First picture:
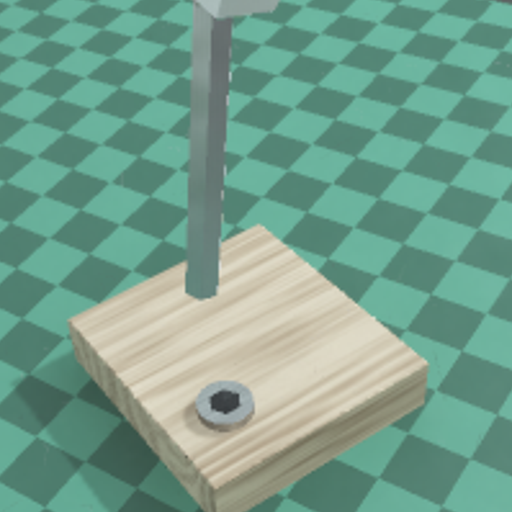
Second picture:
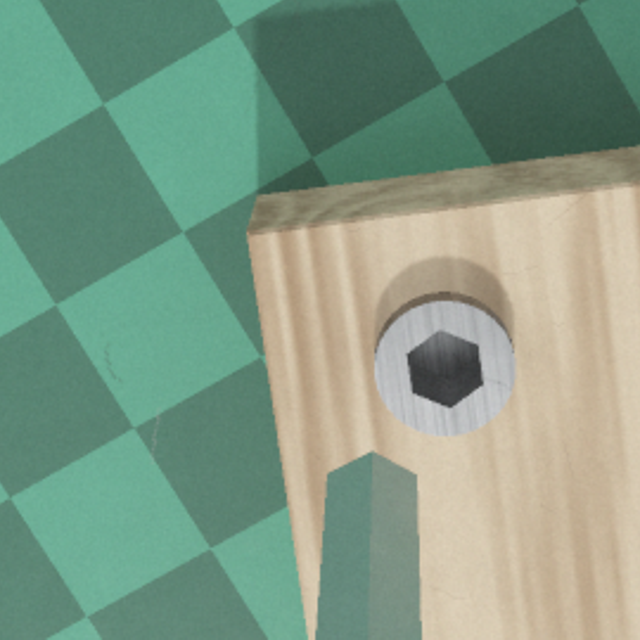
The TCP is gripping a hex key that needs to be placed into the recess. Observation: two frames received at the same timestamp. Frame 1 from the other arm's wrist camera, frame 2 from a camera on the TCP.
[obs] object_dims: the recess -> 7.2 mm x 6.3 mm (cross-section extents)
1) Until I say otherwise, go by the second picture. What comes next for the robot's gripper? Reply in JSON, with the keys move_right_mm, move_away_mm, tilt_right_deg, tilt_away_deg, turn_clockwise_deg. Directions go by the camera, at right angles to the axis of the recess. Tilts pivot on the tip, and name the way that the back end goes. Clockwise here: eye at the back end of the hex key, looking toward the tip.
{"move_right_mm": 5.8, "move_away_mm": 5.5, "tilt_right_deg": 1, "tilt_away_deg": -7, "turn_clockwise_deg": -8}
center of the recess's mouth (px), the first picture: (224, 401)
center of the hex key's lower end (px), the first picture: (201, 290)
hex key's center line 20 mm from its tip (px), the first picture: (205, 198)
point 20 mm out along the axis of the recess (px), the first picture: (219, 335)
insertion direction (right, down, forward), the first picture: [0.11, 0.70, 0.70]
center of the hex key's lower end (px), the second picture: (372, 494)
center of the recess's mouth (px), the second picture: (445, 369)
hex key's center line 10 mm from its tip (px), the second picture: (370, 580)
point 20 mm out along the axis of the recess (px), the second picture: (454, 457)
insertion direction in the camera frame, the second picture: [0.02, -0.17, 0.99]
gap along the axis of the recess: 39.4 mm
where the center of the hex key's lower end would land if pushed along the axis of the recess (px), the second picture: (375, 310)
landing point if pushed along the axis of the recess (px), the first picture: (215, 430)
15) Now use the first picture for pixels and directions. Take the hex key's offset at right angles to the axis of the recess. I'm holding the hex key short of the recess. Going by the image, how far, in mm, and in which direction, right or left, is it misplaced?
2.5 mm, left
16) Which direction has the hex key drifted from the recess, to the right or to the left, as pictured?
It has drifted to the left.
